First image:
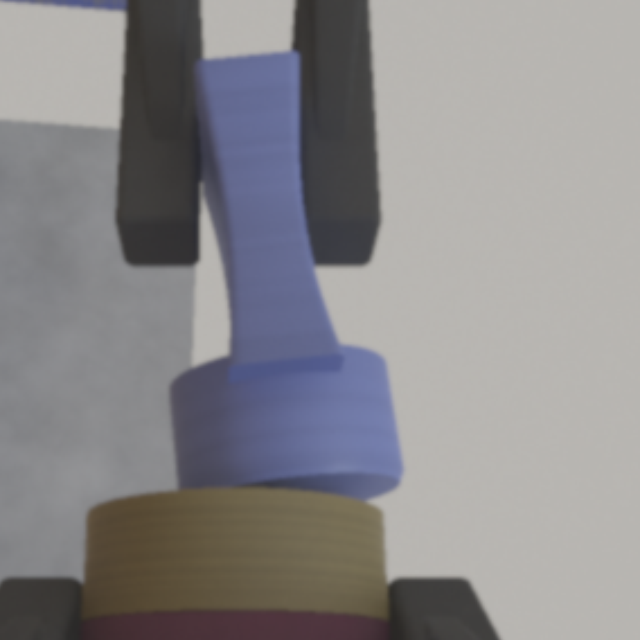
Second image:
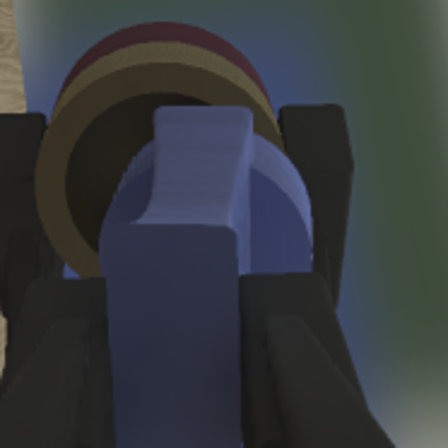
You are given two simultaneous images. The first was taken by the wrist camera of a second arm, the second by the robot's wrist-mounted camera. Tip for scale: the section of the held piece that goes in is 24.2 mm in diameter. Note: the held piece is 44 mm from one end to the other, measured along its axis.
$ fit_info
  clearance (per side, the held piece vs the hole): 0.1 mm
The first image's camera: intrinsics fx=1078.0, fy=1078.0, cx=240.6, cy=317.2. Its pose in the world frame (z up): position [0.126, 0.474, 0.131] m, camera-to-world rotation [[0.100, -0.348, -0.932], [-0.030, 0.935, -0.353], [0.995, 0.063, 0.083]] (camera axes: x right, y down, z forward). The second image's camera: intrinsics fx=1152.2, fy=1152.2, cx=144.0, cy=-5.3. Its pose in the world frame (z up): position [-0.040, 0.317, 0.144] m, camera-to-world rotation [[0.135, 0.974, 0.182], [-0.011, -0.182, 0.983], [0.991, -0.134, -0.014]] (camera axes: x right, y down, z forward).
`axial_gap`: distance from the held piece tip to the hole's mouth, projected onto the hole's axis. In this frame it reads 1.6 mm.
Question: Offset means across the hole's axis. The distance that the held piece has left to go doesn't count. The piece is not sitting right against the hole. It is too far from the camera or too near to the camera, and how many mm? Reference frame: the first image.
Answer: Too near to the camera, by 3 mm.

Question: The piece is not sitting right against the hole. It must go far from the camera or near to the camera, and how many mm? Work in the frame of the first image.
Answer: Far from the camera, by 3 mm.

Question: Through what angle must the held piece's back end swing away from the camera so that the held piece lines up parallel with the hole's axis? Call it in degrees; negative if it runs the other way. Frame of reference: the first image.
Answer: 1

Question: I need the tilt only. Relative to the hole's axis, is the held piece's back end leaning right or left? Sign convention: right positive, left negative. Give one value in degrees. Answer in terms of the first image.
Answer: -6

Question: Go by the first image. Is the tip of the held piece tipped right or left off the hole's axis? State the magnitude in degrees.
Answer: right, 6 degrees
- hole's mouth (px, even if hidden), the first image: (235,517)
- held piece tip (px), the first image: (292,497)
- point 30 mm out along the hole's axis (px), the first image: (235,263)
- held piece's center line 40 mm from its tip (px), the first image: (249,163)
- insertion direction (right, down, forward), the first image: [0.00, 0.94, -0.35]
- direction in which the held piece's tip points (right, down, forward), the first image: [0.11, 0.93, -0.34]
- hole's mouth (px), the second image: (162,186)
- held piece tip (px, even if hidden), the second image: (212,213)
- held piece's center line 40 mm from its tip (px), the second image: (180,382)
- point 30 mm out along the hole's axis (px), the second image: (161,292)
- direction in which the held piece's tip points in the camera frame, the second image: [0.13, -0.20, 0.97]
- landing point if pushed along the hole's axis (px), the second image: (212,208)
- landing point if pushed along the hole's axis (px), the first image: (293,512)
